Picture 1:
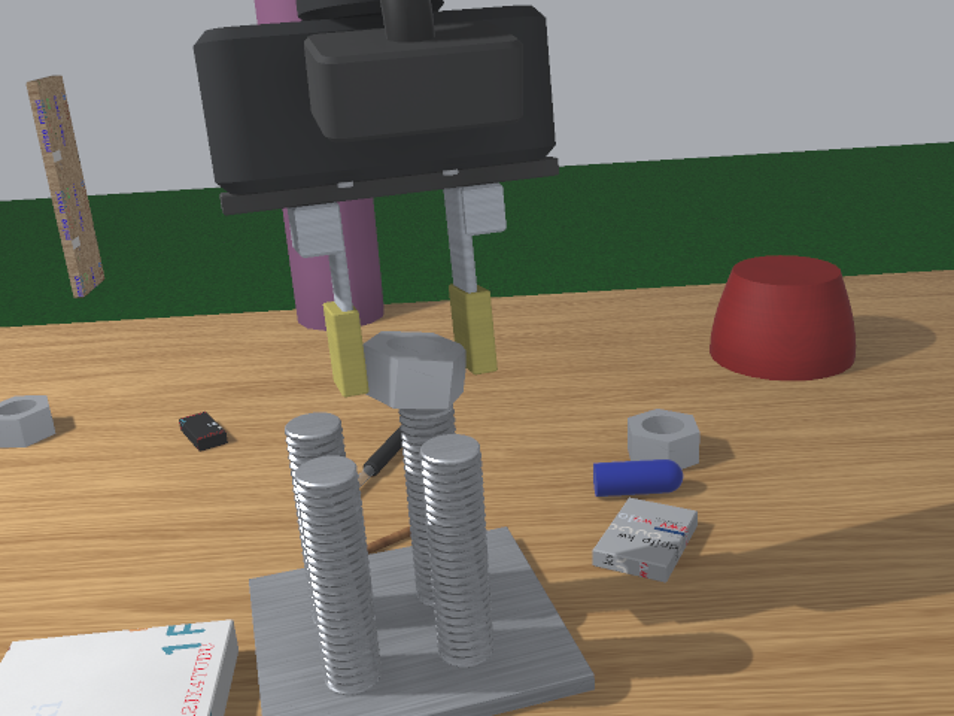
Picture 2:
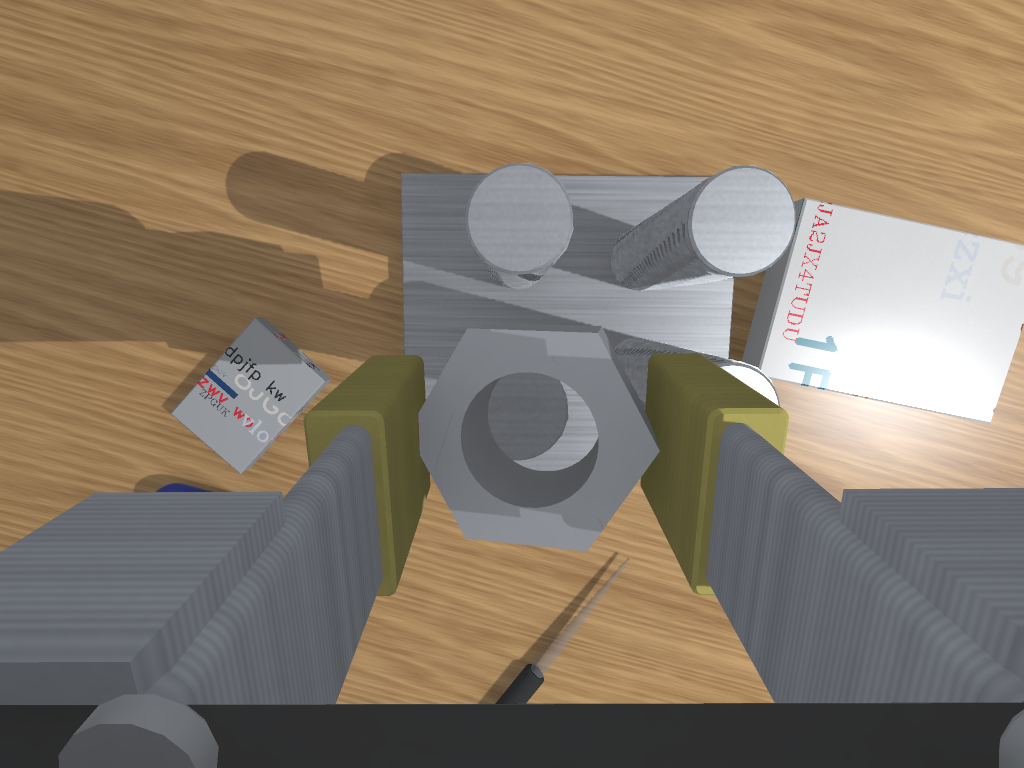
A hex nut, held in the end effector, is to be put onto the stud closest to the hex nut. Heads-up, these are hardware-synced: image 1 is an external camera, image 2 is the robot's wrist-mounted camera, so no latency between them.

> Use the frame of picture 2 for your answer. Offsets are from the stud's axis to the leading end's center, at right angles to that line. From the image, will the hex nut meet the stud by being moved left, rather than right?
Yes
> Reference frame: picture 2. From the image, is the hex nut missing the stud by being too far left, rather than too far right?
No
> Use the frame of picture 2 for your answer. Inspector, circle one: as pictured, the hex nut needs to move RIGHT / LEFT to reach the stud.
Left
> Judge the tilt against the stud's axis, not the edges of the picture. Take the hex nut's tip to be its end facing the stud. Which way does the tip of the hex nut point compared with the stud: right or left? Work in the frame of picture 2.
Right
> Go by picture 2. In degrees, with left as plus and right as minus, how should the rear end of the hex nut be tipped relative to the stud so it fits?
-11°
